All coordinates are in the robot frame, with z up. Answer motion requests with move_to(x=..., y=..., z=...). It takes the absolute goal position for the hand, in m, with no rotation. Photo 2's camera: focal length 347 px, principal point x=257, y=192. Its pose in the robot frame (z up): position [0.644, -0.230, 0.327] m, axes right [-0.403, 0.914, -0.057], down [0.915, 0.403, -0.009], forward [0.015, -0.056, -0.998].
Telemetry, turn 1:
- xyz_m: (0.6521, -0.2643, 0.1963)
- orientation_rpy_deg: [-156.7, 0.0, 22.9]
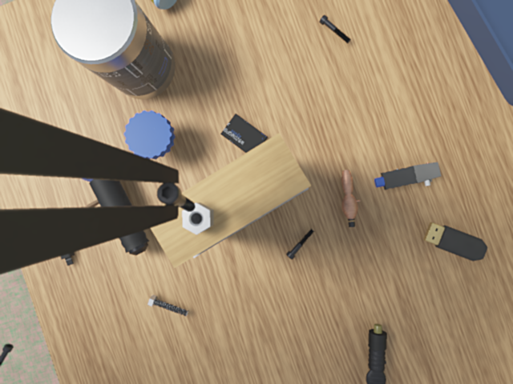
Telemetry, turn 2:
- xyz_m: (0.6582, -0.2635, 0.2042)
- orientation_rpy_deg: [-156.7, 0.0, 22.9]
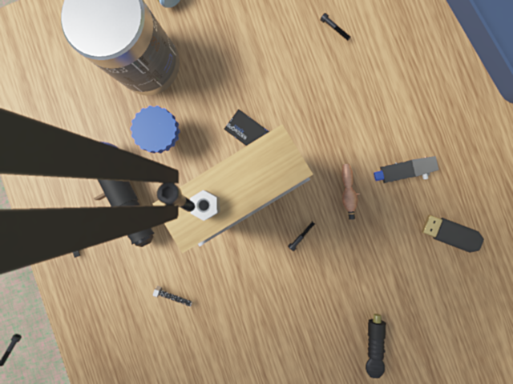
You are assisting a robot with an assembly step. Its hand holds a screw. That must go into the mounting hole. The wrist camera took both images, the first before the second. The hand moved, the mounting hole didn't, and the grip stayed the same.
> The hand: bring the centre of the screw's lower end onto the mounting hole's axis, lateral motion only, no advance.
move_to(x=0.6575, y=-0.2619, z=0.2042)

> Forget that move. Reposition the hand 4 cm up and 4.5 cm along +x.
move_to(x=0.7032, y=-0.2635, z=0.2442)

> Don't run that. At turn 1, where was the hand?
(0.6521, -0.2643, 0.1963)

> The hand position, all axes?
(0.6582, -0.2635, 0.2042)
